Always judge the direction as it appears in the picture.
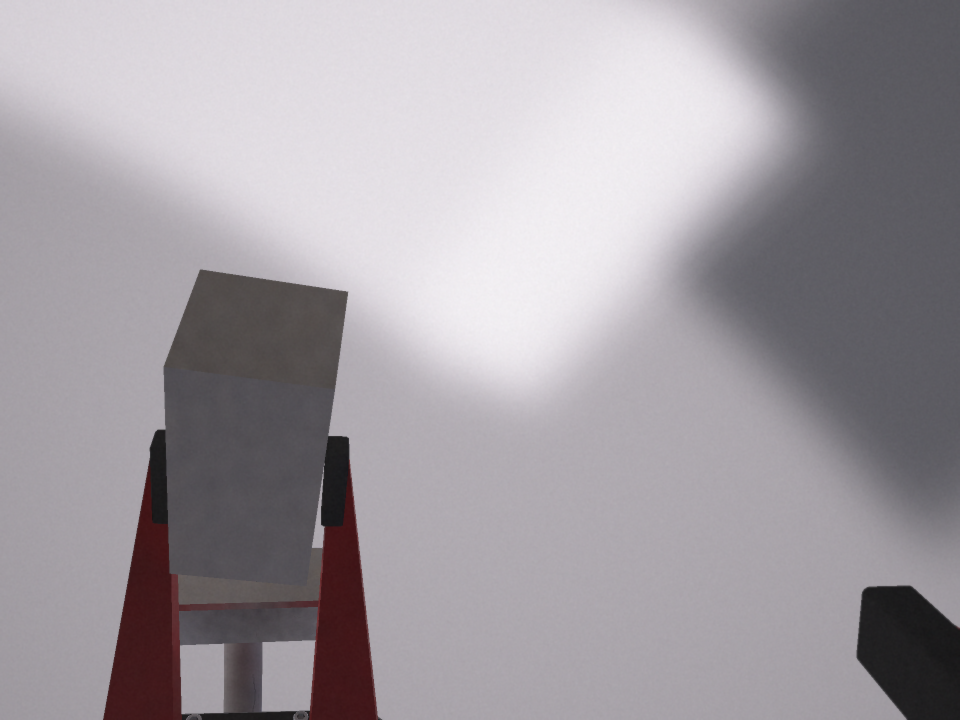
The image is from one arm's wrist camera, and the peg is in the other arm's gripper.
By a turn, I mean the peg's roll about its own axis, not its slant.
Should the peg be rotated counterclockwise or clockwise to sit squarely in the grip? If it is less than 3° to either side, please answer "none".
counterclockwise
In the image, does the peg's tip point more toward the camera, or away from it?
toward
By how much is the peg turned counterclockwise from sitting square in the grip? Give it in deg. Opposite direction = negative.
-5
